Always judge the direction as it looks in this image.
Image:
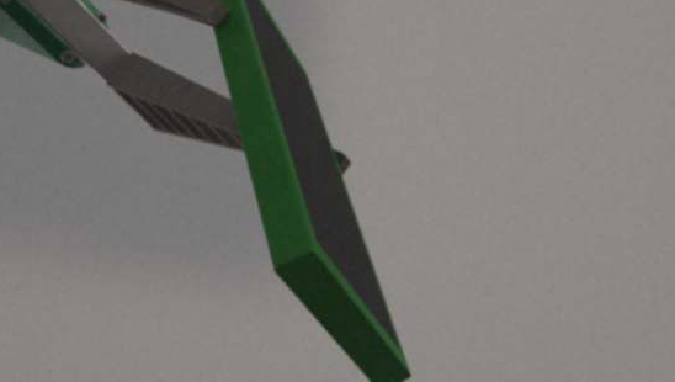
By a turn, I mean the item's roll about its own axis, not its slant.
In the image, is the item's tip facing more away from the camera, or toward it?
toward

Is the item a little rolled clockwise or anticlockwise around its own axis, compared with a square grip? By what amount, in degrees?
5 degrees clockwise
